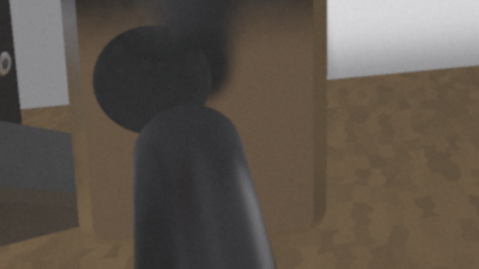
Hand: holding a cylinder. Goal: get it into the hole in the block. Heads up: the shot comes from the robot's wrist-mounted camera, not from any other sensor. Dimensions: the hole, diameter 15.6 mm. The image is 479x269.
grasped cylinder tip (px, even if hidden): [187, 150]
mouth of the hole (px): [152, 81]
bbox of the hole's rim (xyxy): [92, 25, 210, 134]
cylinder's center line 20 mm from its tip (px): [203, 258]
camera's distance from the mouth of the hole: 10.2 cm
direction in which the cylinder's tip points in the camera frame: [-0.14, -0.24, 0.96]
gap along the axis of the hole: 12 mm
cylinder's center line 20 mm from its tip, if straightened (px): [186, 259]
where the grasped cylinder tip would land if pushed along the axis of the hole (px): [188, 105]

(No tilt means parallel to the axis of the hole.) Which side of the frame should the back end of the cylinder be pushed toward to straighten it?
Left

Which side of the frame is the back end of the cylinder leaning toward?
Right

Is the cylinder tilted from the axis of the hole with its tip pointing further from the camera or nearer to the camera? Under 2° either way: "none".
none

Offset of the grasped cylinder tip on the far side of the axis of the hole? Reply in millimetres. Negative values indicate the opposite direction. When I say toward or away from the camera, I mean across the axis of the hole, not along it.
+3
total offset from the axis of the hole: 6 mm
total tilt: 5°
